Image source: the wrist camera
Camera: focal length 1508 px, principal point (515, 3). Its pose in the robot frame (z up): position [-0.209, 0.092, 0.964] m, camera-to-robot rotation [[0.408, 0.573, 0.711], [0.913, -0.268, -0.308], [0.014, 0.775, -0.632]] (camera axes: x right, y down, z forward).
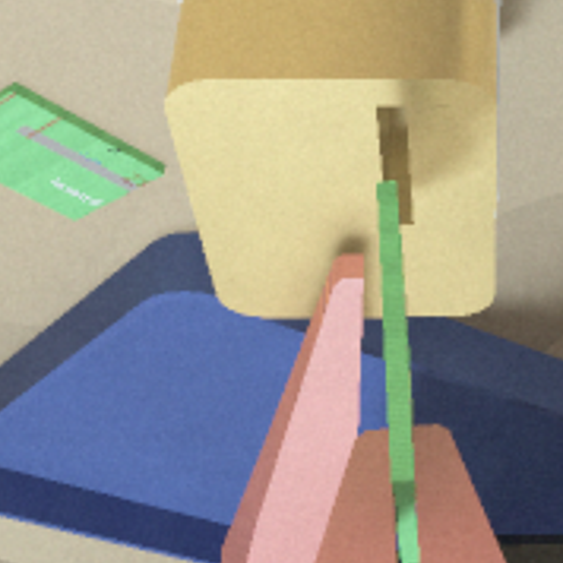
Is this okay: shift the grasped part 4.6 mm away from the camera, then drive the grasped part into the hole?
No. Swing the grasped part's back end 5.0° left, pivoting on its leading end. Then make that move, and guide it straight in.

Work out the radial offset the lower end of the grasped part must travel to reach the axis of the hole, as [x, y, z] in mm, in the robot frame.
[4.1, -2.1, 0.0]

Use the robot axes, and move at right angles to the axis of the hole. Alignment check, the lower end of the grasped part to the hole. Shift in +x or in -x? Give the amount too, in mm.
+x, 4.1 mm

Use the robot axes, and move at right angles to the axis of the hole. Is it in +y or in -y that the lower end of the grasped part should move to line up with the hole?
-y

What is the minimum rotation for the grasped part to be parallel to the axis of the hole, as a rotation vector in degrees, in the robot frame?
[4, -3, 0]
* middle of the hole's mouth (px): (395, 168)
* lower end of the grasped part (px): (391, 237)
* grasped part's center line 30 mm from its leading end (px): (406, 505)
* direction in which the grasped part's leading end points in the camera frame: [-0.10, -0.79, 0.61]
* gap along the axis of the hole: 11.9 mm
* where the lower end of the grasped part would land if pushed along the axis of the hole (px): (395, 146)
